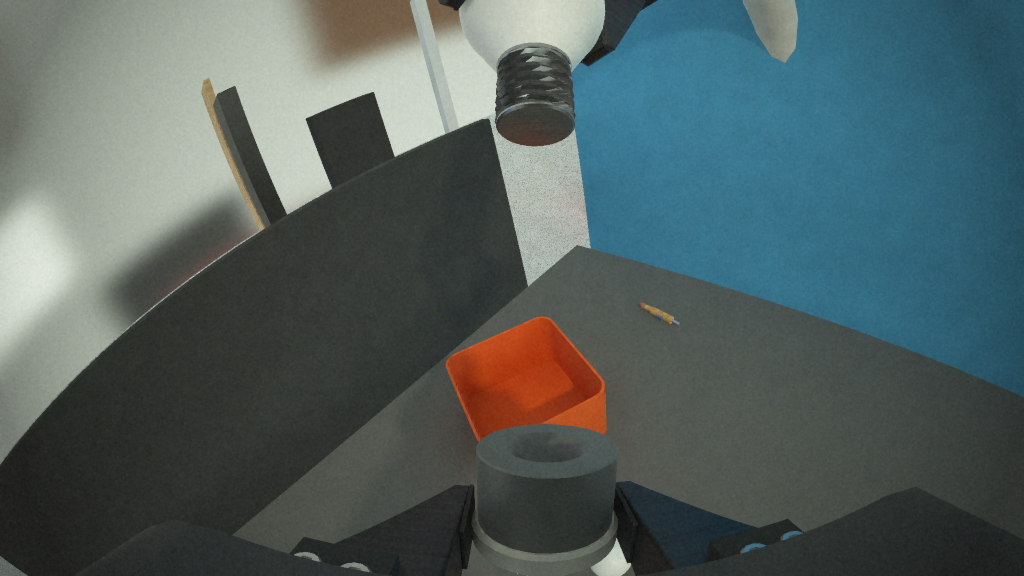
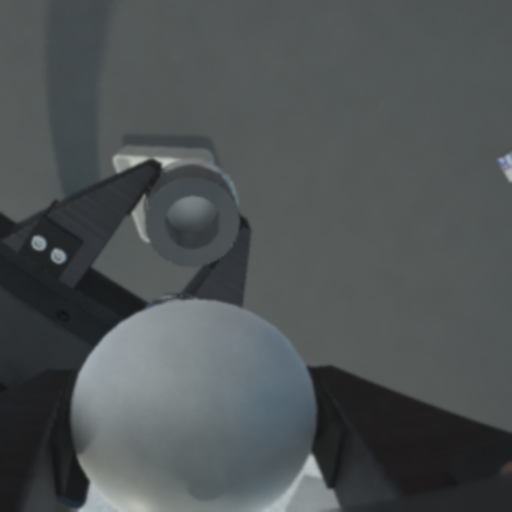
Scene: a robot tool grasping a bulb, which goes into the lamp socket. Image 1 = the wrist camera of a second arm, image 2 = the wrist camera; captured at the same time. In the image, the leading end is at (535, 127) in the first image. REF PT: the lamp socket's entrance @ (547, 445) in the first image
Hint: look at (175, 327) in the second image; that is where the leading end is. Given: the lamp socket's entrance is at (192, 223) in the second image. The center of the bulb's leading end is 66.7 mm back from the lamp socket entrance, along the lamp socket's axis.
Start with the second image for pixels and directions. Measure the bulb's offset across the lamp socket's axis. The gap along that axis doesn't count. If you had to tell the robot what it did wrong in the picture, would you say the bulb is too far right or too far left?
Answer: I'd say it's too far left.
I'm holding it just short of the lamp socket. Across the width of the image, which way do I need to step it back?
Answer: To the right.
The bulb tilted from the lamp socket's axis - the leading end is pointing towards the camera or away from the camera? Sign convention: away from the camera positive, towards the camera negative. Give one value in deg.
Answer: 6
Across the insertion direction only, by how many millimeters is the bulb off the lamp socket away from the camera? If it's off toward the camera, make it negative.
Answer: +2.6 mm
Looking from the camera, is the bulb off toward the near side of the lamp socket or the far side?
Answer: Far side
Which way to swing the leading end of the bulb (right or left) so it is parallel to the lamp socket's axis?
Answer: Right
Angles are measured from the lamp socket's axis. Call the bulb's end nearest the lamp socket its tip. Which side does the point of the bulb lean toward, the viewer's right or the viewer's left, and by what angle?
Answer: The viewer's left, 5°
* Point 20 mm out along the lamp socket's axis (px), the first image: (549, 355)
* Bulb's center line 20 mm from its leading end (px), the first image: (533, 58)
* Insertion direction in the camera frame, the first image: [0.00, 1.00, -0.02]
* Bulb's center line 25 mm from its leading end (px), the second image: (185, 378)
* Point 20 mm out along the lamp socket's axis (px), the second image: (194, 243)
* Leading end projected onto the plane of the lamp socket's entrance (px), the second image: (175, 231)
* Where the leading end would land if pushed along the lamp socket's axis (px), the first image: (534, 456)
